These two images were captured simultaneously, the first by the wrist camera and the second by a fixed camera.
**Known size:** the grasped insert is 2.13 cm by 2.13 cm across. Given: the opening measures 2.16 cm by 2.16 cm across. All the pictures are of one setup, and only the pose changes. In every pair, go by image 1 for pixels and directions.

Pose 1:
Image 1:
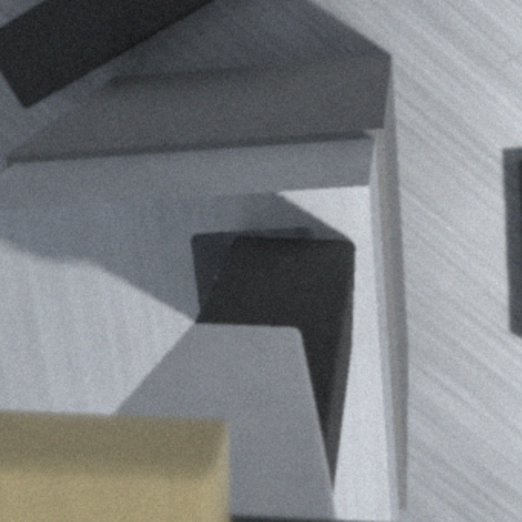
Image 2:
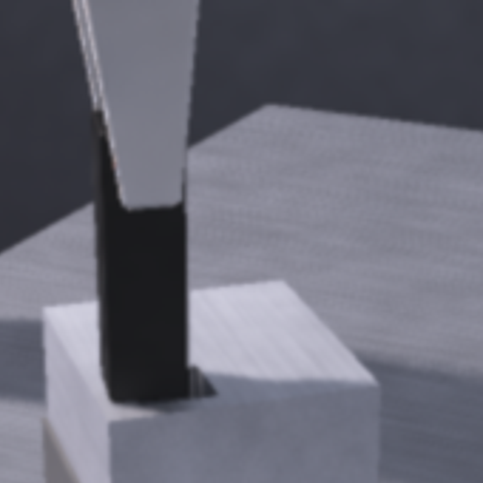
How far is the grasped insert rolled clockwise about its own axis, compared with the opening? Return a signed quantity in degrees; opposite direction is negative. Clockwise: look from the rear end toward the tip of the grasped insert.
+6
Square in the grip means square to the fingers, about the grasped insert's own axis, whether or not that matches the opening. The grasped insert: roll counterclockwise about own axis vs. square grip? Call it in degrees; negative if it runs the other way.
0
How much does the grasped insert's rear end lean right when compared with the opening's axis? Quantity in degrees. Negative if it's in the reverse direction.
0
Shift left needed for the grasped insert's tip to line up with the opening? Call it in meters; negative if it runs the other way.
+0.006
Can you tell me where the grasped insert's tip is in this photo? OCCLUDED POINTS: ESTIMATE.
(293, 294)
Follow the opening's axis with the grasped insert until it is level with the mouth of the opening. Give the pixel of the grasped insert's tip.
(293, 294)

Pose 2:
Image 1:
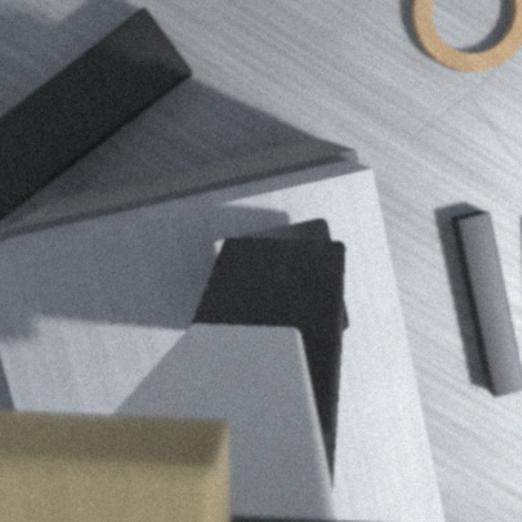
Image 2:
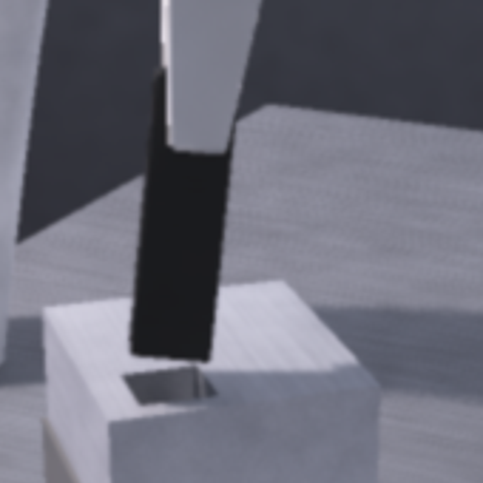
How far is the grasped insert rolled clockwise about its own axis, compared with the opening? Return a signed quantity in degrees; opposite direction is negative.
+13
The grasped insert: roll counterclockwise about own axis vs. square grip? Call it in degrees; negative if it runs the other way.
0
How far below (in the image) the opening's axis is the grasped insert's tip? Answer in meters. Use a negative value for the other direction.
0.000
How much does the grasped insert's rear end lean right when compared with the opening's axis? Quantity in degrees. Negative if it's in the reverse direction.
-7
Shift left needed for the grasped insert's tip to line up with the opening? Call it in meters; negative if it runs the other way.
0.000
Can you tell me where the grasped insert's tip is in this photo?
(283, 294)
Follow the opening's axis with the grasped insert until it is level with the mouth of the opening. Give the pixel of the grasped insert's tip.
(280, 286)

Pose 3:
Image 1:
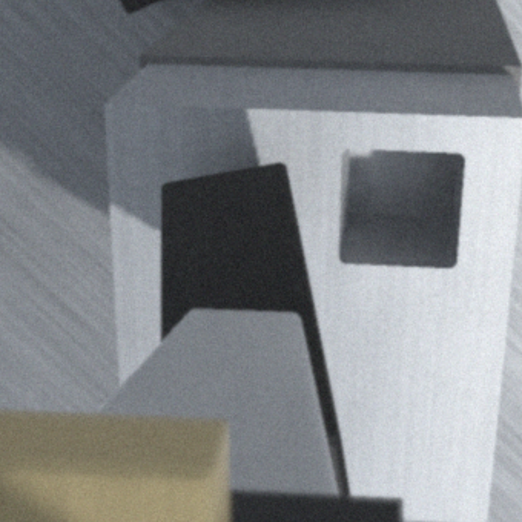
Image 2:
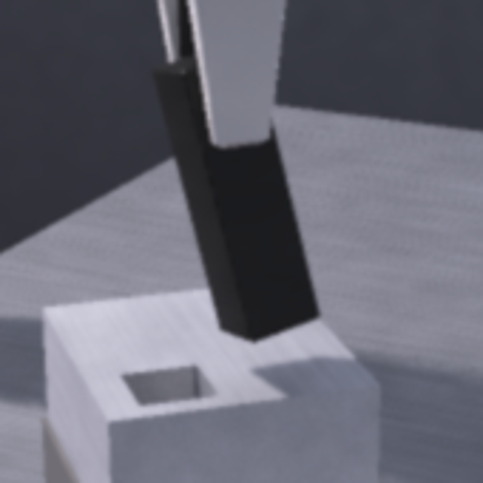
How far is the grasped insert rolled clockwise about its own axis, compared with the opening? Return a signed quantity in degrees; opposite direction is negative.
-9
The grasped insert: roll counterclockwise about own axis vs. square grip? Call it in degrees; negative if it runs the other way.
+11
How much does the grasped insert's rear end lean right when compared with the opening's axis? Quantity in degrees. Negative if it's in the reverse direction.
+13
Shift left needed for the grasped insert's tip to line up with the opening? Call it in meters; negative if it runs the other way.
-0.027
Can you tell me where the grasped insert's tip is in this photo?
(233, 225)
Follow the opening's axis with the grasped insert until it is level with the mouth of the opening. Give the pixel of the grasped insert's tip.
(245, 201)

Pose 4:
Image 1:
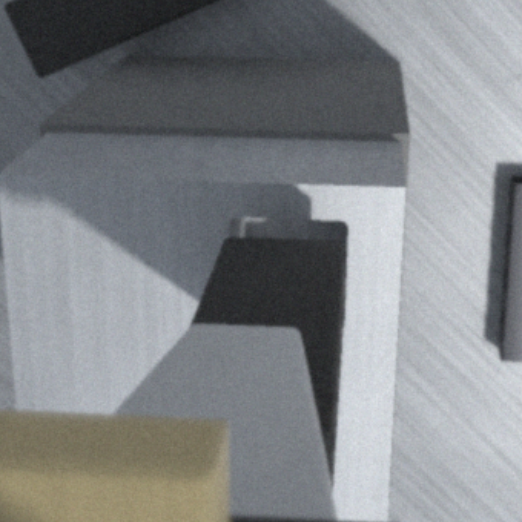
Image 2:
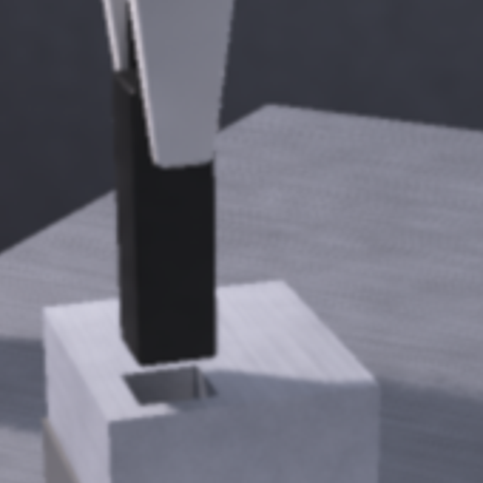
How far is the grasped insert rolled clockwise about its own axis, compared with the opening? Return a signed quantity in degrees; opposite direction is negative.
0
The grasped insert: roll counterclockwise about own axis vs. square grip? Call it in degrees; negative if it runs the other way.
0
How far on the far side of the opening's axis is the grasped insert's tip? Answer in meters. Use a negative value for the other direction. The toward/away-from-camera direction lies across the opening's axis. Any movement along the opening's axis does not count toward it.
0.000
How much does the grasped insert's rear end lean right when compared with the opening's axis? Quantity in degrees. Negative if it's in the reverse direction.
0
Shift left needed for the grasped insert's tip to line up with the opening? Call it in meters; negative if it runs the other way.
0.000
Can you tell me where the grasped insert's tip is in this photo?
(283, 294)
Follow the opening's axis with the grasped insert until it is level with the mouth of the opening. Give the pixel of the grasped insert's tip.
(287, 275)

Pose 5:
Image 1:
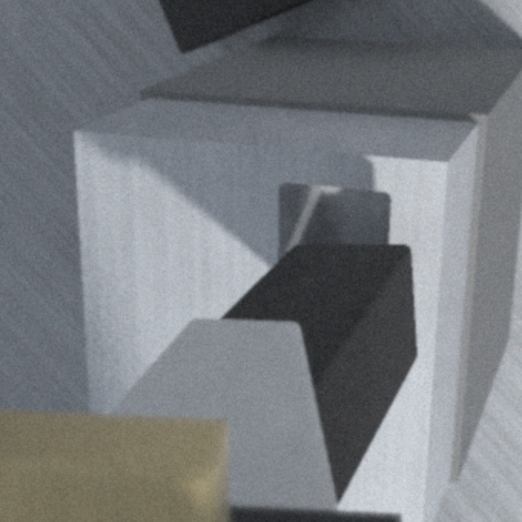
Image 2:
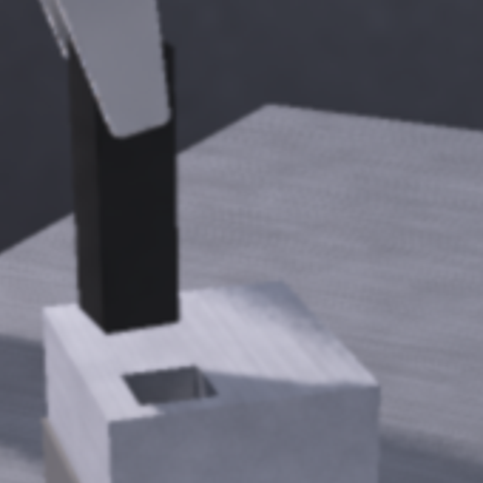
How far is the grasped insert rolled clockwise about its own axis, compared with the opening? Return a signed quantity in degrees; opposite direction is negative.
-7
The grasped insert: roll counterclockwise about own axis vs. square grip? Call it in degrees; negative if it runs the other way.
+7
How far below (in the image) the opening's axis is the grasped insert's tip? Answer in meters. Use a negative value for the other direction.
+0.004
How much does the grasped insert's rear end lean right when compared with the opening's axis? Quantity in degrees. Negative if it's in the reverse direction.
0
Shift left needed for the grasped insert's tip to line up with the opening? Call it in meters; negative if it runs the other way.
+0.009
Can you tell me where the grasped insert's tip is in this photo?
(355, 301)
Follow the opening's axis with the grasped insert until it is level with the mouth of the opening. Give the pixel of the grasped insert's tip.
(380, 267)

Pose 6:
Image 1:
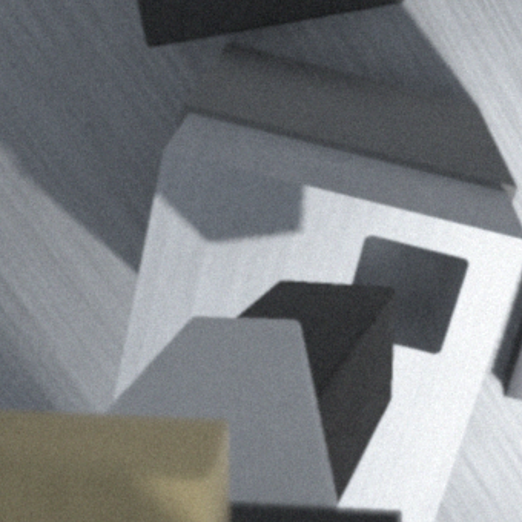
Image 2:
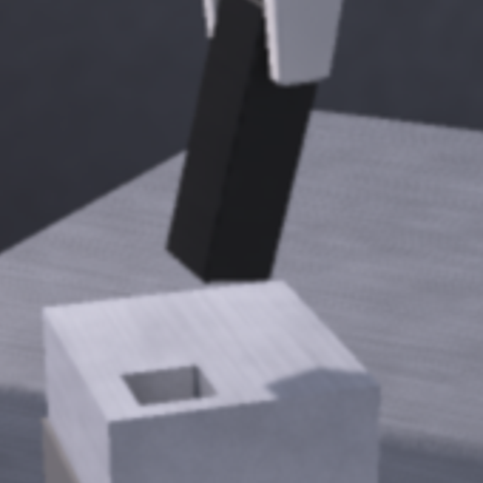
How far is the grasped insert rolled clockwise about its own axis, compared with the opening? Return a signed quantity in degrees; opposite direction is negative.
-14
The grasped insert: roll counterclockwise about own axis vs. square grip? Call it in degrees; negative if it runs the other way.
+2
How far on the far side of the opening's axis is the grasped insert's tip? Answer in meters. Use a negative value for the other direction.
-0.004
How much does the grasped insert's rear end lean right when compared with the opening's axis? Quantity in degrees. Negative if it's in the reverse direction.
-10
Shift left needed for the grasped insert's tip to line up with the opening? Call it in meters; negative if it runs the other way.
-0.013
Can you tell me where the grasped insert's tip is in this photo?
(334, 340)
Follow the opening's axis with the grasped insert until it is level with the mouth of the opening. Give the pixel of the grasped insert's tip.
(338, 280)
